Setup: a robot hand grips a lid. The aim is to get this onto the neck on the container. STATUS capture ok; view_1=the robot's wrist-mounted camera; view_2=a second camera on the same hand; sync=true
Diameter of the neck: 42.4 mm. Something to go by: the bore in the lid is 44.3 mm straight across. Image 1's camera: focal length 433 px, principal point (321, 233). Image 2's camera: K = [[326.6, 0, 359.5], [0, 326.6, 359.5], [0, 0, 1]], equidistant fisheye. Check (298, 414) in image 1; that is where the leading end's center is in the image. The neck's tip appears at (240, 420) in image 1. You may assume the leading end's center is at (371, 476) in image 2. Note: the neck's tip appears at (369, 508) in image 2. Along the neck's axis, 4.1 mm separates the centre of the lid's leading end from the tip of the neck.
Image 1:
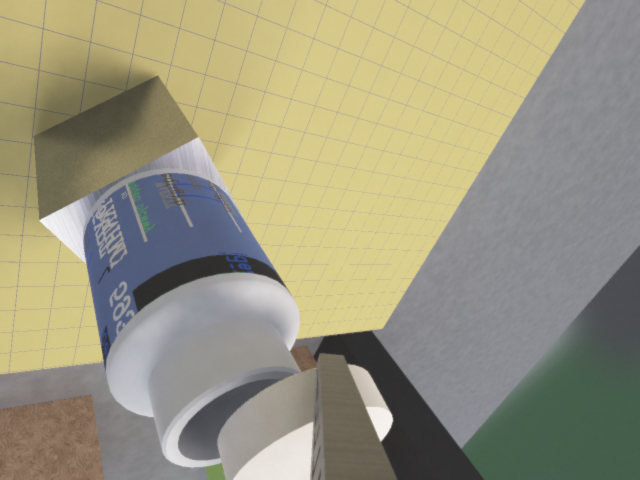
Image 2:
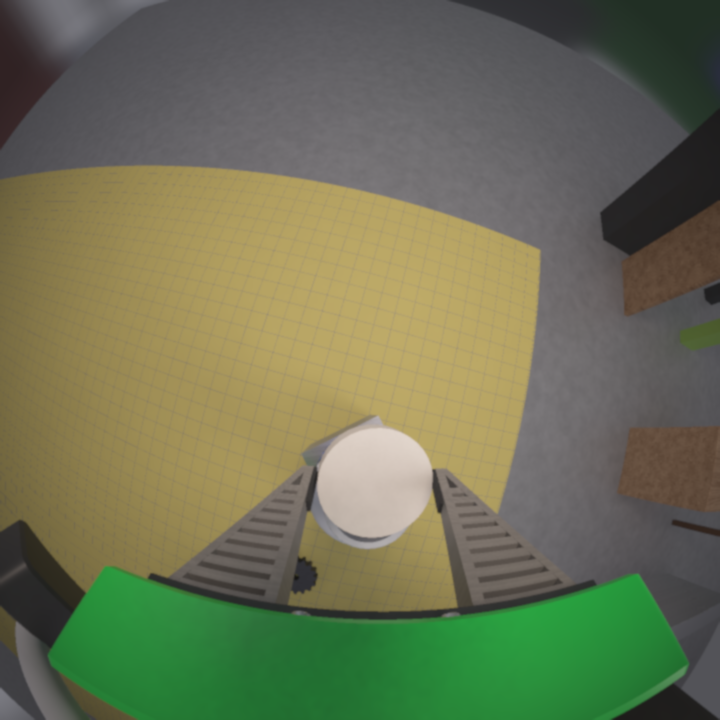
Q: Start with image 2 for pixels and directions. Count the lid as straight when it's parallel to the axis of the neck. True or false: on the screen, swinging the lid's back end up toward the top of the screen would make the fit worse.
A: False
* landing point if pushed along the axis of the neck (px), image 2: (371, 475)
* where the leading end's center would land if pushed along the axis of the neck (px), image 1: (292, 402)
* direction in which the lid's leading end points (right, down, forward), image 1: [-0.39, -0.64, 0.66]
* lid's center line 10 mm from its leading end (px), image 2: (375, 483)
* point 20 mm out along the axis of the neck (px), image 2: (373, 523)
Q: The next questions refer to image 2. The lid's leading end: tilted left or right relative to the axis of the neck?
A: left
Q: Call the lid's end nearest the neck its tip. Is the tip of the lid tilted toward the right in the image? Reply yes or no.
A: no
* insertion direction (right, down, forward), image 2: [-0.05, 0.16, 0.99]
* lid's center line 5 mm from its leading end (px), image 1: (304, 430)
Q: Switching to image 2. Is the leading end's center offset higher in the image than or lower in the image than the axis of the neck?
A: higher
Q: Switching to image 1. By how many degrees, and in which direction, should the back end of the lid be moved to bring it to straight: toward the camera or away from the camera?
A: 2°, toward the camera
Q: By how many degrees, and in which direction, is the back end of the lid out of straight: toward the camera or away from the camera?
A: 2°, away from the camera
